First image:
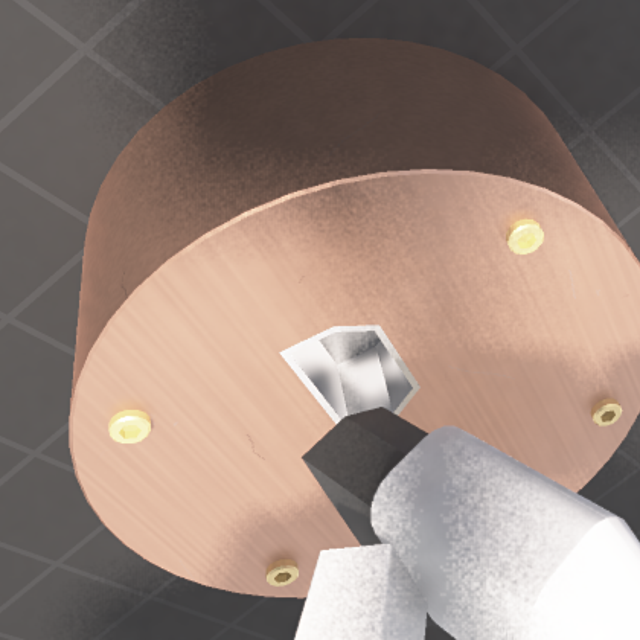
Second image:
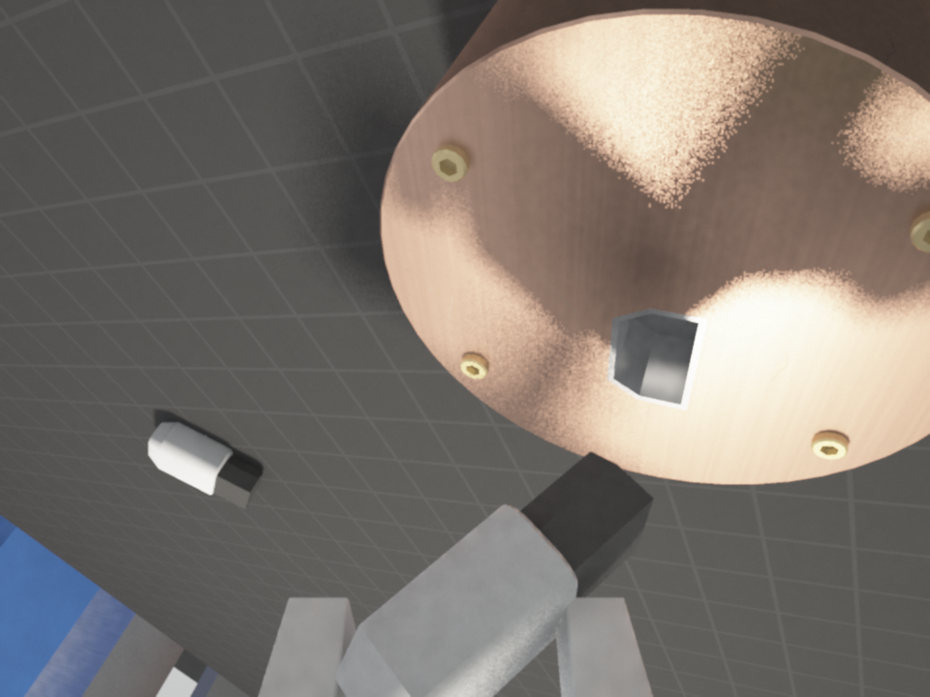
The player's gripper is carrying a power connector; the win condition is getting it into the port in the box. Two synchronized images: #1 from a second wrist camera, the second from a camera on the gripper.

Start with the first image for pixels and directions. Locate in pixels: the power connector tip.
(369, 474)
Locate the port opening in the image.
(358, 377)
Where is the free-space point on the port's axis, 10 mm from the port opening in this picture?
(369, 427)
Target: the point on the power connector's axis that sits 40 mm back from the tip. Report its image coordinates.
(605, 633)
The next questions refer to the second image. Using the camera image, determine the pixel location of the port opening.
(652, 358)
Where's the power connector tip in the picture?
(616, 497)
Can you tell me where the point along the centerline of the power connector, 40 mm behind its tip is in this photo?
(404, 685)
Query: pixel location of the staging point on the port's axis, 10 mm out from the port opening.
(640, 406)
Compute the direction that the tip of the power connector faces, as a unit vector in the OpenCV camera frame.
[0.77, -0.56, 0.31]
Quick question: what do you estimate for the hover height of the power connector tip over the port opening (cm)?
2.3 cm
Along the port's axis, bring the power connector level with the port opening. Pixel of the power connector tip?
(646, 382)
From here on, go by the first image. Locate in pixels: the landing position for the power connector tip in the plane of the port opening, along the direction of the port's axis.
(342, 351)
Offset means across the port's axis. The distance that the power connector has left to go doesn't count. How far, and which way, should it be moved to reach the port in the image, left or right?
1 mm right
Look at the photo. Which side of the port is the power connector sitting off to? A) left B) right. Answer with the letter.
A
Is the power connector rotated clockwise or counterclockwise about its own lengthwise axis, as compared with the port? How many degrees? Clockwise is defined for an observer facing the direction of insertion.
clockwise, 4°
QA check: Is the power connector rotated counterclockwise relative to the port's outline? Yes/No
No
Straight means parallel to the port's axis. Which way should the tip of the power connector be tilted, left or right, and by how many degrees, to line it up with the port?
Right, 28 degrees
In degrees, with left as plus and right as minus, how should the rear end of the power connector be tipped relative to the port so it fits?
+28°
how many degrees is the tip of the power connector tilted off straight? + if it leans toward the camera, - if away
-14°
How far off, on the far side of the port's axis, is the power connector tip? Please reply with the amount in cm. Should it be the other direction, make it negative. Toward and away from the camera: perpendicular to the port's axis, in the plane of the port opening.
-0.6
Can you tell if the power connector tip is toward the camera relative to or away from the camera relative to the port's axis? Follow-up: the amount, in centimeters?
toward, 0.6 cm
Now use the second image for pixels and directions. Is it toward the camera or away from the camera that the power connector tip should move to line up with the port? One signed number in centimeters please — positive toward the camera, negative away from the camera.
0.6
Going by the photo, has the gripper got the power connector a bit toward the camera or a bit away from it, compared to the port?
A bit away from the camera, 6 mm.
